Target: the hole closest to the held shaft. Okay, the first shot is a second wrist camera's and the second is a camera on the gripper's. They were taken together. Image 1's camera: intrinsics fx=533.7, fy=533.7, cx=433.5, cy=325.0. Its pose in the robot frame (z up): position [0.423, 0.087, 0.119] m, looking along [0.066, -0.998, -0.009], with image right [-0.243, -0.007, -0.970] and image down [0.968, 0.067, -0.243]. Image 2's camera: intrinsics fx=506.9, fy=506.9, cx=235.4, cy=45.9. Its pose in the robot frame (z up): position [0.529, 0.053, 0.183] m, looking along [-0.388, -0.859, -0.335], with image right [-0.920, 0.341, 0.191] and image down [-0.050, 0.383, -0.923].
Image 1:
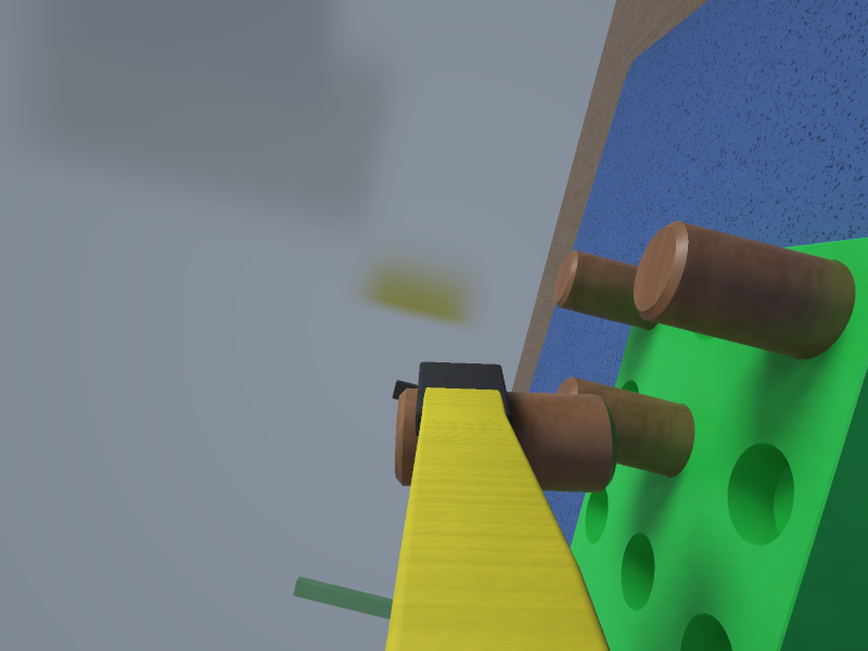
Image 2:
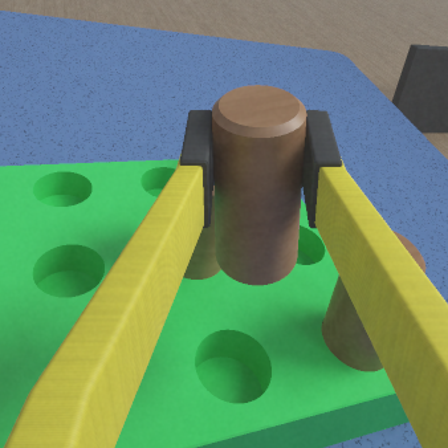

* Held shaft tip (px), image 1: [603, 443]
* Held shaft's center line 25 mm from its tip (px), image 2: [257, 196]
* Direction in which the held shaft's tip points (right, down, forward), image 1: [1.00, 0.04, 0.00]
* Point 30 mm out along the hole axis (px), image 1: [652, 466]

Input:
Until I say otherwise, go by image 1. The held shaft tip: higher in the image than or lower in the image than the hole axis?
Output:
Higher

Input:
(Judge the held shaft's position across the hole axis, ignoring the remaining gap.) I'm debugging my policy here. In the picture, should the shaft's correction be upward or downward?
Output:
Downward
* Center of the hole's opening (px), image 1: [758, 492]
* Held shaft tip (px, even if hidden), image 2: [256, 255]

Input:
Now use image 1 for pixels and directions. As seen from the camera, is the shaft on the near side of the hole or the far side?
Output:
far

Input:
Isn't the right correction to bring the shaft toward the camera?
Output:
Yes
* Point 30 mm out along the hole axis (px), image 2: [250, 299]
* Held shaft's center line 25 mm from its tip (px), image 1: [515, 440]
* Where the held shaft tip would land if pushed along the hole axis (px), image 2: [232, 347]

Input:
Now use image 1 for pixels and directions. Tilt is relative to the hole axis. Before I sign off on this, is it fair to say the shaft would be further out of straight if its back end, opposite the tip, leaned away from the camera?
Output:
Yes

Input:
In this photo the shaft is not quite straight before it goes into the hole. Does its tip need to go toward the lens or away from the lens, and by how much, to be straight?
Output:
Away from the lens, 2°
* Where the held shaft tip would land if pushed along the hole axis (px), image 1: [746, 478]
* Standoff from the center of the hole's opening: 43 mm
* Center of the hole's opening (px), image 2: [233, 364]

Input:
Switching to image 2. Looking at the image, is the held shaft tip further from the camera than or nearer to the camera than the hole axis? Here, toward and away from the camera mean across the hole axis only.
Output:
Further

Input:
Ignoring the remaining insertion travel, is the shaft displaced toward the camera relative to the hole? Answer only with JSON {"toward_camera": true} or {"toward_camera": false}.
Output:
{"toward_camera": false}
